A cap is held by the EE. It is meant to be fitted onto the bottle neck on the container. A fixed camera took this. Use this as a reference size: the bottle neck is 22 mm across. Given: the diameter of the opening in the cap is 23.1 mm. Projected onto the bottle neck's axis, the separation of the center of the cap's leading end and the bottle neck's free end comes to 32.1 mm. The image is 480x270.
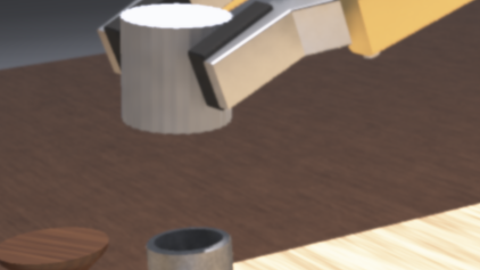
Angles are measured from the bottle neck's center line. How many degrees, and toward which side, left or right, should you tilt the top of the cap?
5 degrees, left

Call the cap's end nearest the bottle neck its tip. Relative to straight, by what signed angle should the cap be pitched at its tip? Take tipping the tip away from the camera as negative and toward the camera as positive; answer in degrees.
+4°

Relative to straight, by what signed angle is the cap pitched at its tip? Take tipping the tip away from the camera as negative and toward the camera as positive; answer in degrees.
-4°

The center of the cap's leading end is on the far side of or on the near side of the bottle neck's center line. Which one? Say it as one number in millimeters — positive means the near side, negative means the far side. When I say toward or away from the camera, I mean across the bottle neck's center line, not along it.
-0.1
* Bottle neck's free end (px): (188, 239)
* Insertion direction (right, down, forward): [0.07, 0.95, 0.30]
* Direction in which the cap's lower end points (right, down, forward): [-0.02, 0.94, 0.35]
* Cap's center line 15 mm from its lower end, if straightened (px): (171, 58)
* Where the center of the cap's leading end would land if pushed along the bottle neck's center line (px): (187, 239)
